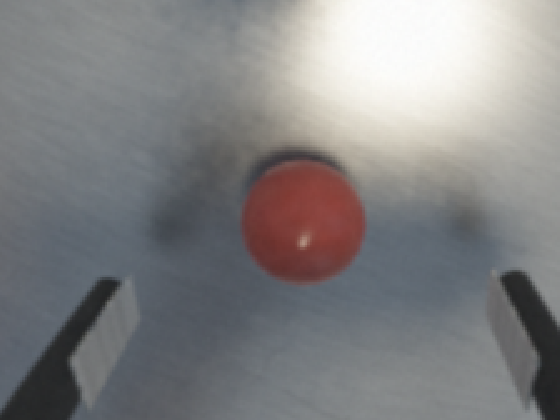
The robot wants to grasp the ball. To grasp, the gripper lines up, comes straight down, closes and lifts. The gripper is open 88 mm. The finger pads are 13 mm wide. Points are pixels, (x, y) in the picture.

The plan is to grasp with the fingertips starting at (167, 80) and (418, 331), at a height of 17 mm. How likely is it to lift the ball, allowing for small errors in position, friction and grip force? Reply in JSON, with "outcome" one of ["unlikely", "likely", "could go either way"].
{"outcome": "likely"}
